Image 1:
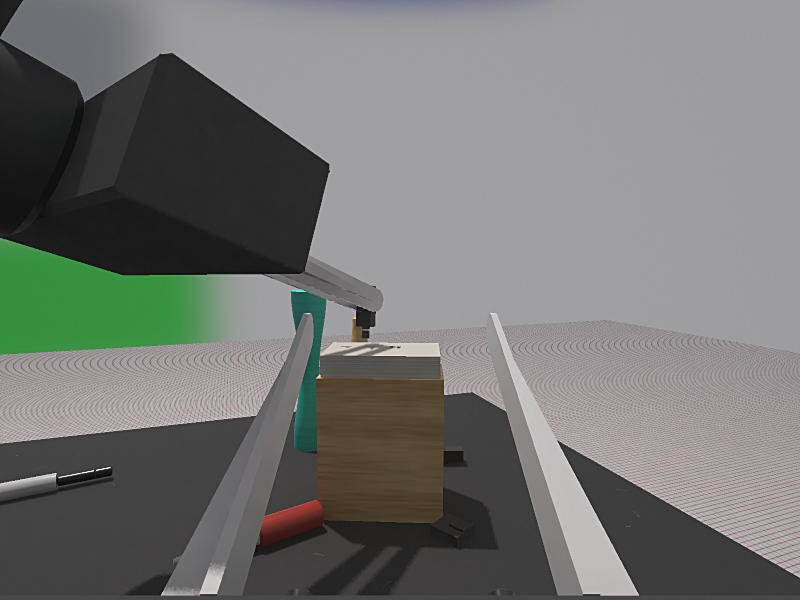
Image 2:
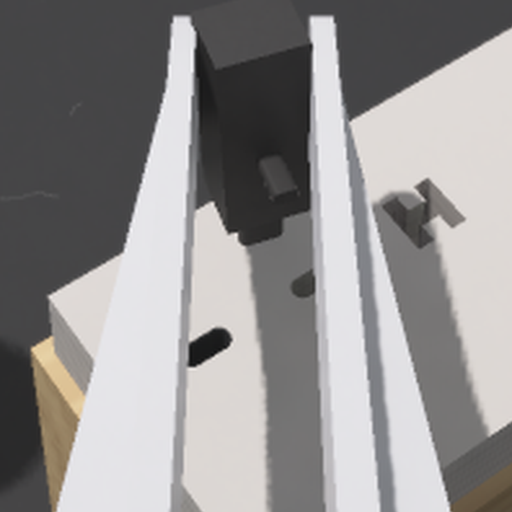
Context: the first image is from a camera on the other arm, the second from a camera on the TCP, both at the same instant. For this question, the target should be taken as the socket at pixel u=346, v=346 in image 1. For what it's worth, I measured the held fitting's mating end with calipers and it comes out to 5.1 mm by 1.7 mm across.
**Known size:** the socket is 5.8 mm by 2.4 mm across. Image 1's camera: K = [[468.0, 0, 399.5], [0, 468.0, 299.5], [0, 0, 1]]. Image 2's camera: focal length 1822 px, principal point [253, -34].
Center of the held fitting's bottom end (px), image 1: [365, 338]
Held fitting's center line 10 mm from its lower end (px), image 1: [365, 321]
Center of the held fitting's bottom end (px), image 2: [260, 236]
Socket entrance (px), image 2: [205, 347]
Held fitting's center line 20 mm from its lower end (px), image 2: [254, 111]
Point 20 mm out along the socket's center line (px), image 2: [207, 246]
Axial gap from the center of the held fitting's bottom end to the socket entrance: 4 mm
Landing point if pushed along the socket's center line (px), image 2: [259, 256]
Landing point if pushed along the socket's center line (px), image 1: [365, 345]

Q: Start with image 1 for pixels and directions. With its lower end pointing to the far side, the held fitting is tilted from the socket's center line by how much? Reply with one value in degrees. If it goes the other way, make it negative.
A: -6.9

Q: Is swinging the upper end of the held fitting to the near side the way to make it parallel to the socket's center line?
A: Yes

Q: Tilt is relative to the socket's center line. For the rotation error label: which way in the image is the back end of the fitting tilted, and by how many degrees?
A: Right, 1.5°

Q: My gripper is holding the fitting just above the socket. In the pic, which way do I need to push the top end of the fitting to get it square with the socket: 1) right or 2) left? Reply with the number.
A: 2

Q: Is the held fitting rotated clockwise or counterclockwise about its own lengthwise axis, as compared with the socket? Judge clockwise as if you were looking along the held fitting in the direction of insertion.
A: Clockwise

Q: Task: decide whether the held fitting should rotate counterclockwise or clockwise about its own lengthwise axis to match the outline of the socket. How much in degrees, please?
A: Counterclockwise, 16.1 deg

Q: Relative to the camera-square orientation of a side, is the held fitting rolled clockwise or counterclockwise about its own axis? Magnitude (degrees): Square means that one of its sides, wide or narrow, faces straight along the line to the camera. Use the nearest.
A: Unclear from this view: probably between 72.0 deg clockwise and 16.0 deg clockwise. I'd look again from closer, or from another side.

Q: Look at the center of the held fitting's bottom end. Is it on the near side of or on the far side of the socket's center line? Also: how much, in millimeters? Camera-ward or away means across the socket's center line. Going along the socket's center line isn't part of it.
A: Far side, 4 mm

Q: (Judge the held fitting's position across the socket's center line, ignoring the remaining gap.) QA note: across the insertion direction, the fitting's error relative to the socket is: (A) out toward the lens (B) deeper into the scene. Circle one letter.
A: B

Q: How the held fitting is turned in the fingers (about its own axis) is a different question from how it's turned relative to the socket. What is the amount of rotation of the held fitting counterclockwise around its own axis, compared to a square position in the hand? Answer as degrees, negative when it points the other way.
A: +19.2
